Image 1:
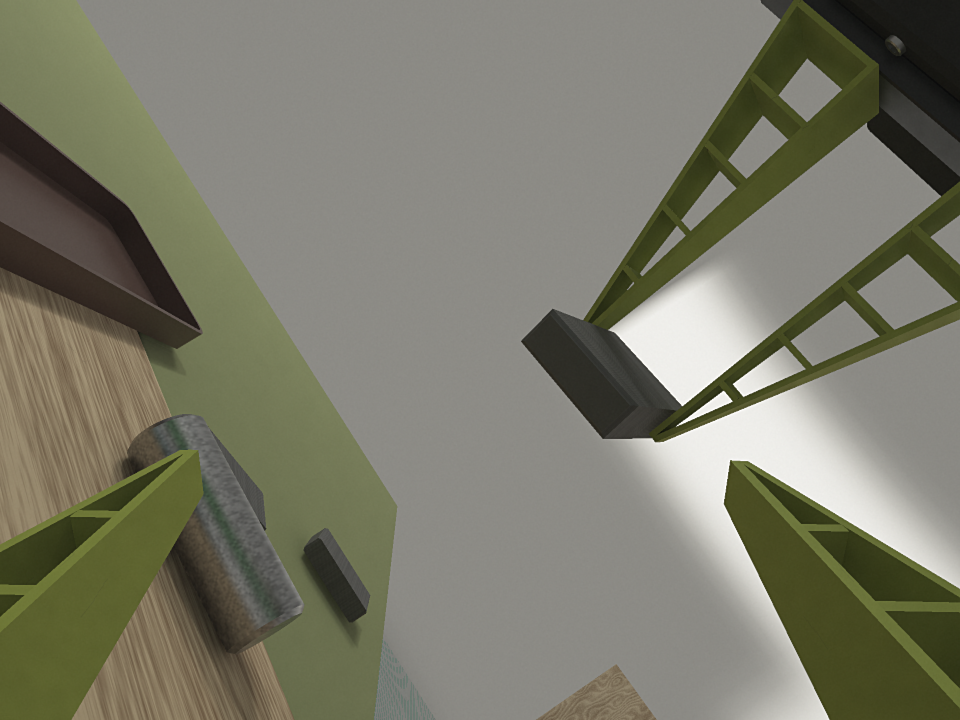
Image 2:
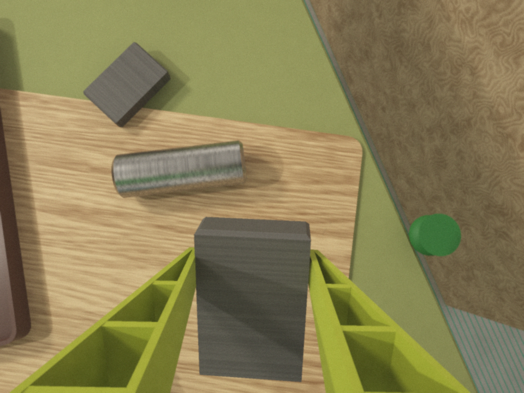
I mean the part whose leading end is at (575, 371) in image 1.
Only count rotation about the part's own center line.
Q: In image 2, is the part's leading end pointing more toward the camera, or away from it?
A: away
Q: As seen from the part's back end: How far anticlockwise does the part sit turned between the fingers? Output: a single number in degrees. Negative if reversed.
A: -4
